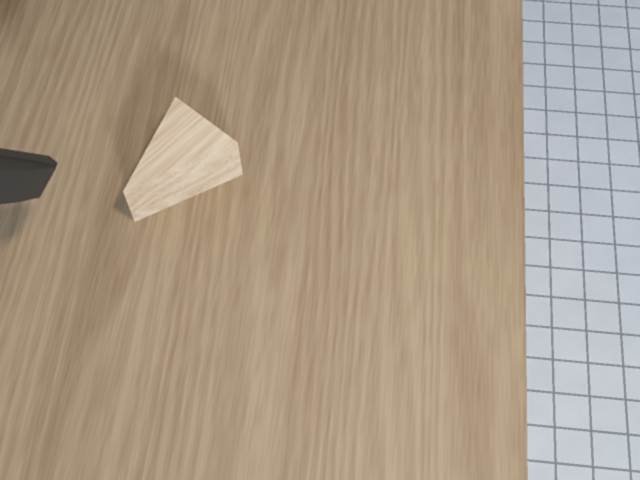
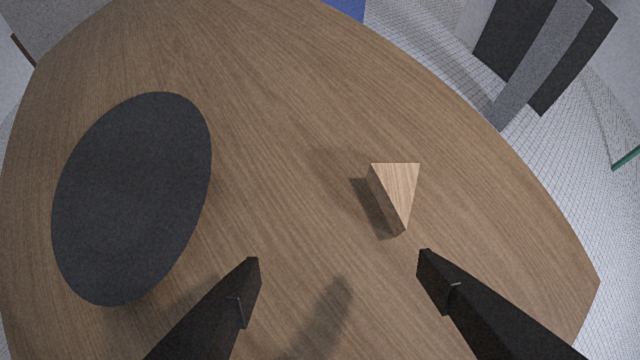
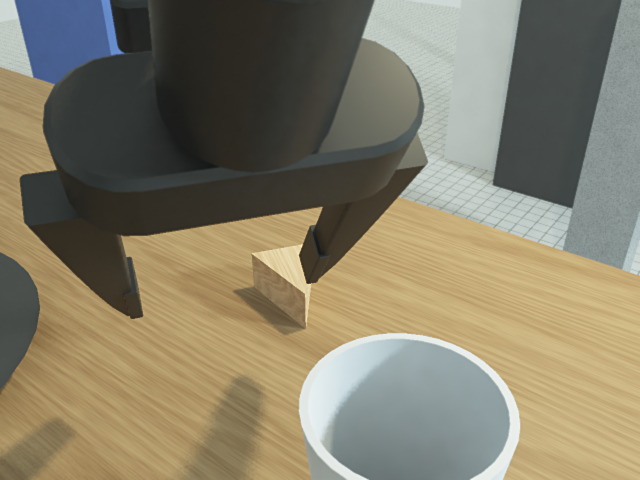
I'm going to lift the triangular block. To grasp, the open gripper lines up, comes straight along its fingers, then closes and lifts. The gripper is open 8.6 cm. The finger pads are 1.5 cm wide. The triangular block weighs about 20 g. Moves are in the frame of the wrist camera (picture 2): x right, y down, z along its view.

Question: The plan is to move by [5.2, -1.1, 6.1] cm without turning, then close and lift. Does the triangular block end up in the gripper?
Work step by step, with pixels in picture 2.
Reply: Open fingertips: [346, 230] and [447, 222]
Their height above the table: 1.6 cm
Way in: clear.
The fingers overlap it by 1.3 cm from their tips.
Width at the pads: 0.8 cm
Once gripped, the pads press on it about 20° from head-on.
Weight: about 20 g
Center of mass: [395, 190]
The pads can hold that.
Answer: Yes.
